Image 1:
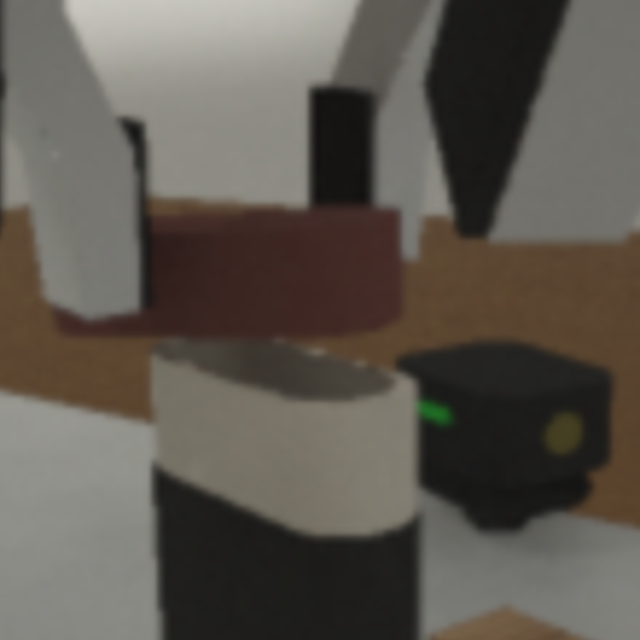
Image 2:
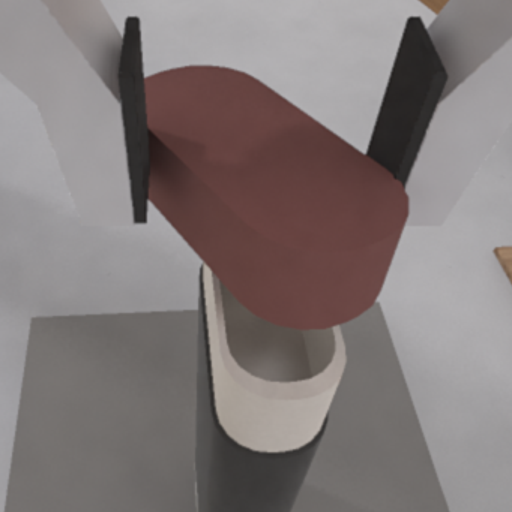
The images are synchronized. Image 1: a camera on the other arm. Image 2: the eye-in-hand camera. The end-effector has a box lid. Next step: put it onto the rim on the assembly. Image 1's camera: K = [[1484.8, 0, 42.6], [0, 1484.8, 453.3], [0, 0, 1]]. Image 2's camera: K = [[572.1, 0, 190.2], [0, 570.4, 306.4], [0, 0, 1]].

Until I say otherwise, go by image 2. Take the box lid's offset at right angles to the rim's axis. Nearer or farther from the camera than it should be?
farther
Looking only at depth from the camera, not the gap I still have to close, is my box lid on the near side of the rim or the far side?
It's on the far side.
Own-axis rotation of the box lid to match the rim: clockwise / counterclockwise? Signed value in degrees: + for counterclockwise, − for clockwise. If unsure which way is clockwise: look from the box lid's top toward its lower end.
-27.2
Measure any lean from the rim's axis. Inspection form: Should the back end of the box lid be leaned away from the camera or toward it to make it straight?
The back end should be leaned 4.5° toward the camera.
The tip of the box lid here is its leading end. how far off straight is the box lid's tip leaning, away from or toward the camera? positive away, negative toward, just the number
-4.5°
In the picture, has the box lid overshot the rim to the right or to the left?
It has overshot to the left.
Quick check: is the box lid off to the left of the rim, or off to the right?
It's off to the left.
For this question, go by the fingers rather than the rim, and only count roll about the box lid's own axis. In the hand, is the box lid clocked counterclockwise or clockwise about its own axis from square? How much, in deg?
Counterclockwise, 30.6 degrees
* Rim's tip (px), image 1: (274, 365)
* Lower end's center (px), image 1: (222, 323)
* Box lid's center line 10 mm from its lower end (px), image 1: (216, 241)
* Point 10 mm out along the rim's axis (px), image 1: (271, 283)
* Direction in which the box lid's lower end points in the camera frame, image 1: [0.10, 0.96, 0.24]
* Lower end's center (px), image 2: (245, 218)
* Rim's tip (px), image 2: (268, 272)
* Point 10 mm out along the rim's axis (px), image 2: (276, 220)
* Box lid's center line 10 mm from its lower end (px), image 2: (251, 157)
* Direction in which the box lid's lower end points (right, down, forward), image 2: [-0.01, 0.67, 0.74]
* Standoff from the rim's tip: 5 mm
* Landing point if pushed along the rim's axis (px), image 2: (243, 241)
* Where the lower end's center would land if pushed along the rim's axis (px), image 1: (224, 360)
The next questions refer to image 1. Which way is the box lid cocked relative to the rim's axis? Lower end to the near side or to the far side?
Near side
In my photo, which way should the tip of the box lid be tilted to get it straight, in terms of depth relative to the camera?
Away from the camera
